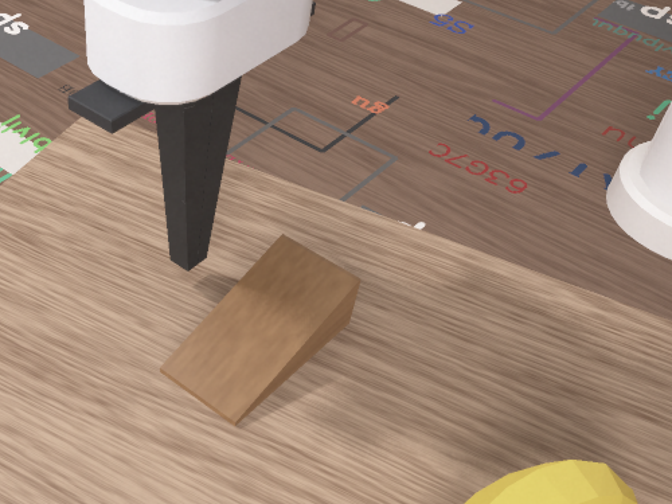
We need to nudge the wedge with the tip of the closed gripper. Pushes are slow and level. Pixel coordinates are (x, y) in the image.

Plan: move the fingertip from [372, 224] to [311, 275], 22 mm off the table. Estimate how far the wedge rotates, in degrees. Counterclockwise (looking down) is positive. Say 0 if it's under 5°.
0
